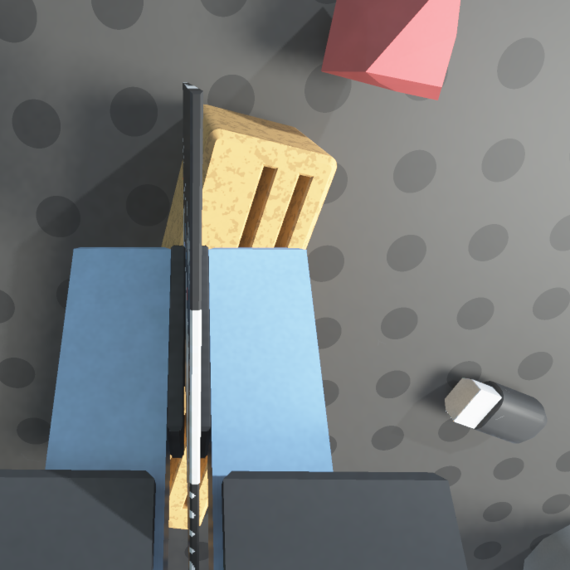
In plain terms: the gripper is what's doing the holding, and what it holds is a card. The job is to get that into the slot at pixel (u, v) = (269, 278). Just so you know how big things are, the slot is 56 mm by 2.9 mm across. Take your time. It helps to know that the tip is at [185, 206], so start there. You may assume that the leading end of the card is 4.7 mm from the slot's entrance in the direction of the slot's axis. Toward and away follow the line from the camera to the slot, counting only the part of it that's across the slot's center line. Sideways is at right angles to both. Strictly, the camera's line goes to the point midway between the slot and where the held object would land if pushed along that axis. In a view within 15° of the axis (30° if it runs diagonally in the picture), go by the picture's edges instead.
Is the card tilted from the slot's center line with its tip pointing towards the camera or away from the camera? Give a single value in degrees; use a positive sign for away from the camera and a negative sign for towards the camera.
7
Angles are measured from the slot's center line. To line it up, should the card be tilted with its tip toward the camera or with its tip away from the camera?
Tilt it 7° with its tip toward the camera.
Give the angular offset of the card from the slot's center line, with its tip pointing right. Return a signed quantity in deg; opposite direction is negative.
1
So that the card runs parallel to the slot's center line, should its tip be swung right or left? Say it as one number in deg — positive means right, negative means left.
-1
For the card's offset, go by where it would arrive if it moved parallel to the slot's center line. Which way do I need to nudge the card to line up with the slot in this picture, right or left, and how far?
Right, 13 mm
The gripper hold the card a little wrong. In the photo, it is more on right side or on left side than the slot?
Left side
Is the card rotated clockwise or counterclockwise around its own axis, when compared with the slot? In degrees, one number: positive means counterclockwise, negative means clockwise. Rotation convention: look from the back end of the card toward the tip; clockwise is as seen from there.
14
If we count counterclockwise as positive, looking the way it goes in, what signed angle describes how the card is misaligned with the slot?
14°
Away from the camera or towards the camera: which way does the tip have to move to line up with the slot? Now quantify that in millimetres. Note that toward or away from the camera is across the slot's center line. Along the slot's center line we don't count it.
away, 29 mm
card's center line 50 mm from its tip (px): [188, 281]
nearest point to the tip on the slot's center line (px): [272, 286]
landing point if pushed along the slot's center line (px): [183, 199]
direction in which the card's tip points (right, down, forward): [-0.01, -0.38, 0.92]
